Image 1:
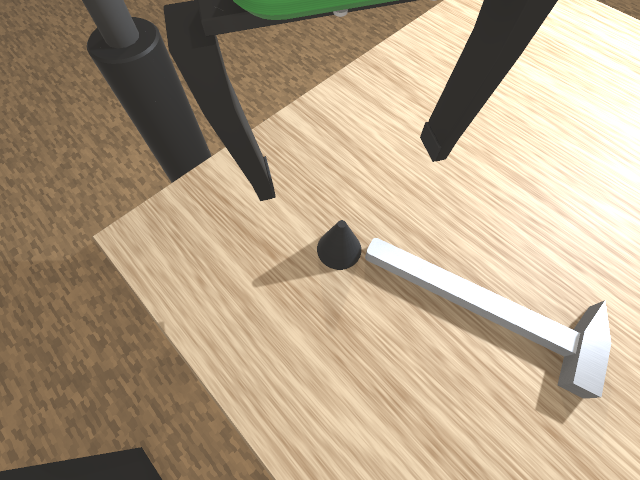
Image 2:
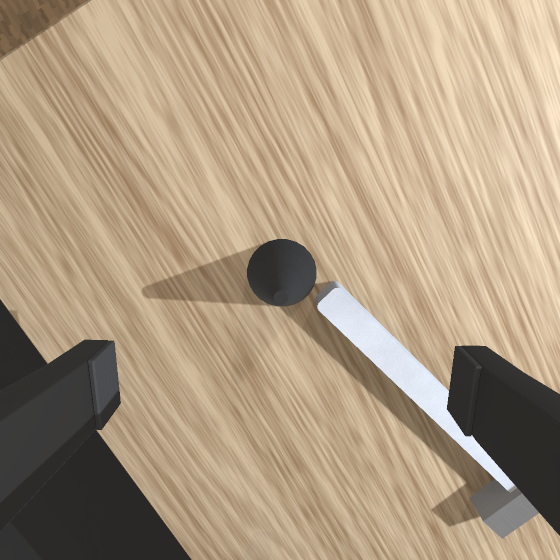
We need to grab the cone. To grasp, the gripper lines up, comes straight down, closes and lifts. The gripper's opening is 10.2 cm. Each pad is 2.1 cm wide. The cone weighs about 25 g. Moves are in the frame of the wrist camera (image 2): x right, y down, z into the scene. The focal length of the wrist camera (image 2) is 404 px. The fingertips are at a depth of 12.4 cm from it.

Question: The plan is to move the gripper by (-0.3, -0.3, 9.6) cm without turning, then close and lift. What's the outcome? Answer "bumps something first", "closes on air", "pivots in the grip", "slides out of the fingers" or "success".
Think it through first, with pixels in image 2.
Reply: Open fingertips: (182, 327) and (370, 330)
Their height above the table: 3.3 cm
Way in: clear.
Between the pads: nothing. They close 0.3 cm to the side of it.
Answer: closes on air

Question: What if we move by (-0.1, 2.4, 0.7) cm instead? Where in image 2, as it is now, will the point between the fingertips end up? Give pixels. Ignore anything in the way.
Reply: (280, 442)

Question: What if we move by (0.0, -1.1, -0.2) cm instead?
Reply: (283, 339)
